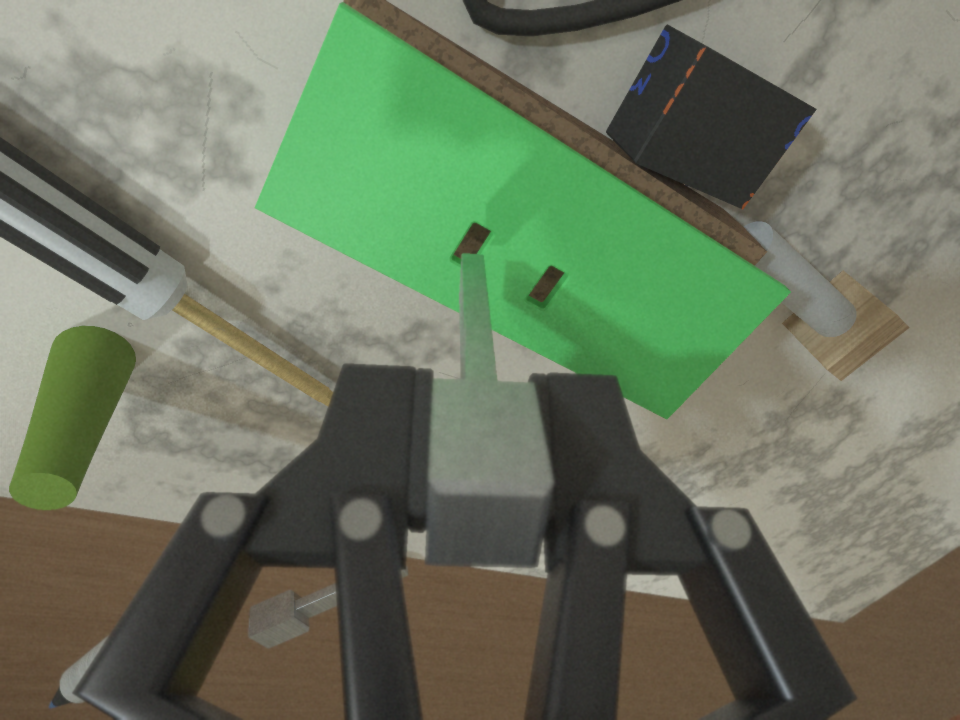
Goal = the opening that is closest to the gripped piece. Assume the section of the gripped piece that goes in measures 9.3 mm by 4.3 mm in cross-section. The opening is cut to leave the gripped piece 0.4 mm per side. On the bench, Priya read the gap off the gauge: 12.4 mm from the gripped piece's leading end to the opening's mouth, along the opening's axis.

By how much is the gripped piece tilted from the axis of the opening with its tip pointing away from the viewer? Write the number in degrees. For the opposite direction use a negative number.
+2
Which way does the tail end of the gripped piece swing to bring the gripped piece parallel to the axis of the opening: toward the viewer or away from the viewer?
Away
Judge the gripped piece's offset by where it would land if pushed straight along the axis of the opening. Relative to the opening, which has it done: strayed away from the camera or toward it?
away
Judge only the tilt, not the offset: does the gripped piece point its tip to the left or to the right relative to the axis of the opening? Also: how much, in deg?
Left, 1 deg
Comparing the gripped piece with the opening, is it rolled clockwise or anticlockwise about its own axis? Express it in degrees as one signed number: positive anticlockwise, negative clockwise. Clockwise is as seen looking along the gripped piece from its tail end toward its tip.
+27
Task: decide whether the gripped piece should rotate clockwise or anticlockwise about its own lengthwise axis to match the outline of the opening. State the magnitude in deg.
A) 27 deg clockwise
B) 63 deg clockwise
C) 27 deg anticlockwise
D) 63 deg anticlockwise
A
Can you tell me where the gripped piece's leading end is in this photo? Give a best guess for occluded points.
(471, 275)
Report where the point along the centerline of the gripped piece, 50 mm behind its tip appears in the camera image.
(480, 433)
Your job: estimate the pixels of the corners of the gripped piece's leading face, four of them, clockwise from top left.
(461, 252), (483, 254), (480, 297), (458, 296)
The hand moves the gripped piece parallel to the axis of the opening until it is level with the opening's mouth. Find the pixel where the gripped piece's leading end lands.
(471, 250)
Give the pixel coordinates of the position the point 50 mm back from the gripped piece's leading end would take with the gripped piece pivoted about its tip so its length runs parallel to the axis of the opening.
(472, 441)
